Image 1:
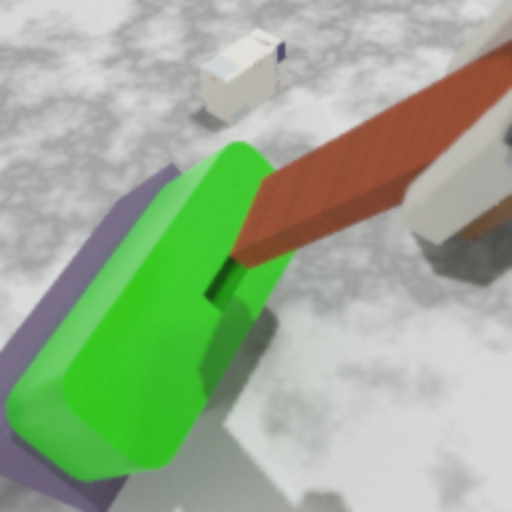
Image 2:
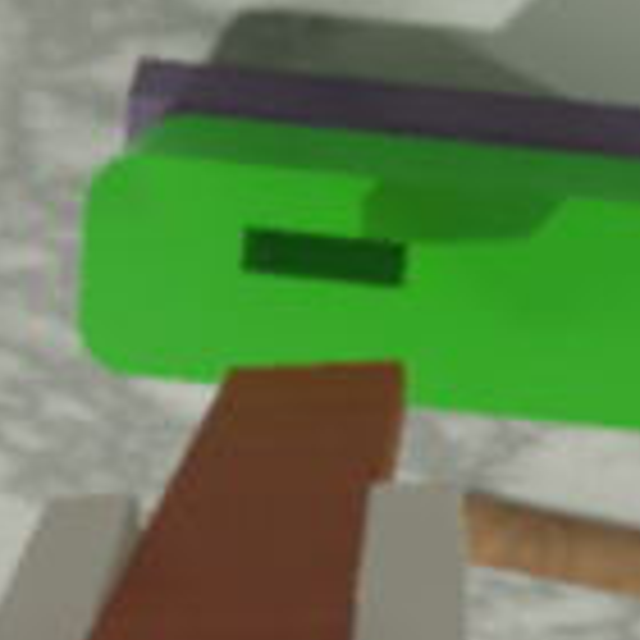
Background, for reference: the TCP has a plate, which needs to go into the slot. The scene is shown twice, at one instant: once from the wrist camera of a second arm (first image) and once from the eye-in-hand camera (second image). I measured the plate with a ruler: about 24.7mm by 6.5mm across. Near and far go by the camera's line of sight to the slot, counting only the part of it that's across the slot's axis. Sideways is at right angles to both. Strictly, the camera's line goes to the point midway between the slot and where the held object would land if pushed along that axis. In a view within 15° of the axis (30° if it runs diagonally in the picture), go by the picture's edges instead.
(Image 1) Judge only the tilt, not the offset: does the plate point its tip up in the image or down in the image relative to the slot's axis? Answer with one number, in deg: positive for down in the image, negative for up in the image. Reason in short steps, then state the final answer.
Tip at (255, 223)
50 mm back along its center line: (399, 152)
If it were straight, that would be at (400, 147)
The difference has a component of 3.5 px down in the image
At about 4.92 px/mm, that's 3.5 / 4.92 = 0.7 mm
Its tail end leans asin(0.7 / 50) = 1° that way, so its tip points up in the image
Answer: -1

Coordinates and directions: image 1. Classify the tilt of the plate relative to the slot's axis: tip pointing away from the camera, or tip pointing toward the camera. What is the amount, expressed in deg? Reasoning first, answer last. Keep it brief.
If it were straight, the plate would be seen about 42° from end-on
It's seen about 41° from end-on
Its tail end leans 42 - 41 = 1° toward the camera, so its tip points away from the camera
Answer: away, 1°

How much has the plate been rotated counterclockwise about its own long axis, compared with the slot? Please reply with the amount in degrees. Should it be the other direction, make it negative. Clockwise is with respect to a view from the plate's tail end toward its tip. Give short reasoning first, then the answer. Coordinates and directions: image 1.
Across its tip, its midline runs from (246, 215) to (265, 230)
Matched to the slot, that would run from (246, 214) to (264, 232)
So it's rolled about 9° counterclockwise
Answer: 9

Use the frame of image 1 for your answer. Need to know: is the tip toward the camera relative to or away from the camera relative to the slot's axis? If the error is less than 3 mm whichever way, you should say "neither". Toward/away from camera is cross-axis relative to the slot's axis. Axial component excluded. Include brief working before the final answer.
Image 1: tip at (255, 223), slot at (233, 271)
Image 2: tip at (319, 384), slot at (323, 257)
Let g be the gap along the axis, d the offset away from image 1's camera, and s the offset downward in image 1
s ≈ -8.7 mm
In image 1 it looks 10.1 mm out along the axis: 0.63 g + 0.77 d + 0.02 s = 10.1
In image 2 it looks 7.7 mm across the axis (right is positive): -1.0 d + 0.04 s = 7.7
Solving: g = 26.1 mm, d = -8.0 mm
Answer: toward

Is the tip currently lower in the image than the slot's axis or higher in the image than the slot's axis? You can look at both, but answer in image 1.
higher

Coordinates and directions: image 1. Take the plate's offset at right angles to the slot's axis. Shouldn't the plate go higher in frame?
No

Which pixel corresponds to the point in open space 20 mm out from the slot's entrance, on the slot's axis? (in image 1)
(277, 250)

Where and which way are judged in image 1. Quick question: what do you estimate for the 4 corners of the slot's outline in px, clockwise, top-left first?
(244, 231), (262, 248), (222, 313), (203, 295)

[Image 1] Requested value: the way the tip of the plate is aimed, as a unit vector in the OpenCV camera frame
[-0.58, 0.18, 0.79]

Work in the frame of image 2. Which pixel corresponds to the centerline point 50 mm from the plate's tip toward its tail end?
(269, 525)

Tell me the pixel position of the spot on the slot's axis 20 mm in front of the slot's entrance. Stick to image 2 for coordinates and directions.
(305, 292)

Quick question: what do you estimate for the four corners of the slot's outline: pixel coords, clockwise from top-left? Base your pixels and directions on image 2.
(243, 225), (407, 243), (403, 289), (239, 272)

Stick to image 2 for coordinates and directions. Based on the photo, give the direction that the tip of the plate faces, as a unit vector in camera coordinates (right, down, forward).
[0.05, -0.14, 0.99]

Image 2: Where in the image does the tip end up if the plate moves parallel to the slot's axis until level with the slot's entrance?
(341, 330)

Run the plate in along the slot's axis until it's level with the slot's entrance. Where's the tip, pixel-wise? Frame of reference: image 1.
(198, 252)

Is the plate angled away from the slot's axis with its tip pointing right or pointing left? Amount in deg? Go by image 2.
left, 1°
